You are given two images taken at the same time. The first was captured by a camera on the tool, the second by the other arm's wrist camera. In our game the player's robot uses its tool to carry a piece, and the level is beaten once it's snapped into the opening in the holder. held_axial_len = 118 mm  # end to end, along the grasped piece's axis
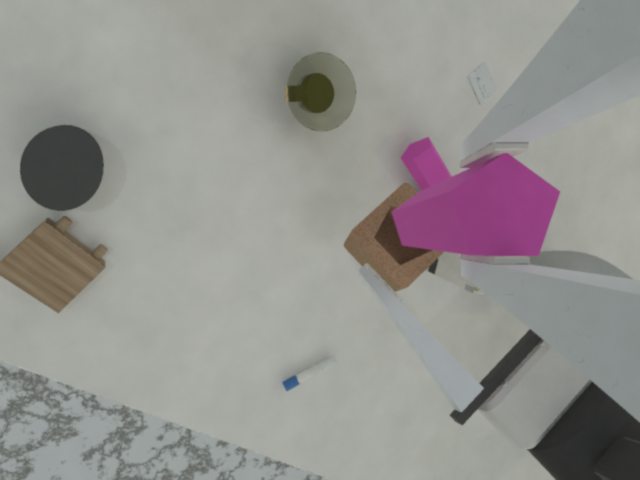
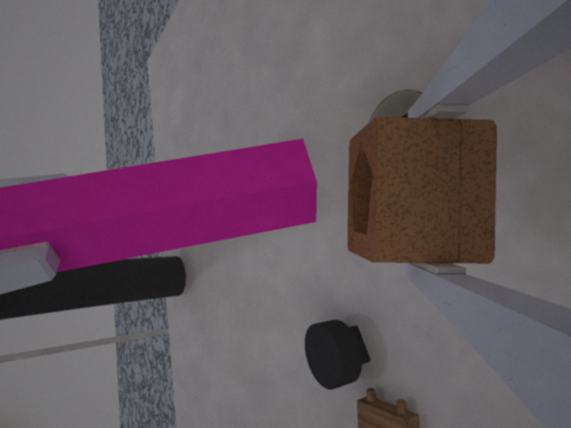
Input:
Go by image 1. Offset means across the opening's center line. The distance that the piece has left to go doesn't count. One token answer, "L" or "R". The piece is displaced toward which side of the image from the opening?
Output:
R

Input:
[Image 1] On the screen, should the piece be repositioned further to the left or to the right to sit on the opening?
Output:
It should be repositioned further to the left.

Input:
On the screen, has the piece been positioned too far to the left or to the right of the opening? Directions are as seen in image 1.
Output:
It has been positioned too far to the right.

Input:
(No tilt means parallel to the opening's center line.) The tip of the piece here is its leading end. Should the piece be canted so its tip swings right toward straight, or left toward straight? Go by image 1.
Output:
Left

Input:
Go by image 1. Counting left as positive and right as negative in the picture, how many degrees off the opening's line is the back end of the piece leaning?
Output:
5°

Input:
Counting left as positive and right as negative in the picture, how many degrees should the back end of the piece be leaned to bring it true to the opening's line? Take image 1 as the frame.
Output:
-5°

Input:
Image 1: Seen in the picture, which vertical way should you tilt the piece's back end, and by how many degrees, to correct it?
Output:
Up, 12°

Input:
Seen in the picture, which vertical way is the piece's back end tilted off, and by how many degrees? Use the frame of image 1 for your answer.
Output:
Down, 12°

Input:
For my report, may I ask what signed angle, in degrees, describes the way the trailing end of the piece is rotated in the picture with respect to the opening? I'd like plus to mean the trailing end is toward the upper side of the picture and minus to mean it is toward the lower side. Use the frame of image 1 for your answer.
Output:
-12°

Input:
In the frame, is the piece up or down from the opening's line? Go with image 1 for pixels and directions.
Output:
It's up from the line in the frame.

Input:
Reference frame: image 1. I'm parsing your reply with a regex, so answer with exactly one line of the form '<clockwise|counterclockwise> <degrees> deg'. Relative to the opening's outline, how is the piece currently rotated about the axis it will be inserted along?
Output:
clockwise 25 deg

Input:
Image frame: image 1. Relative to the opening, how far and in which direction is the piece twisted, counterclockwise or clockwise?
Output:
It's twisted 25° clockwise.

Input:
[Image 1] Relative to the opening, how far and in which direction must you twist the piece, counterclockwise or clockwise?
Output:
Twist it 25° counterclockwise.
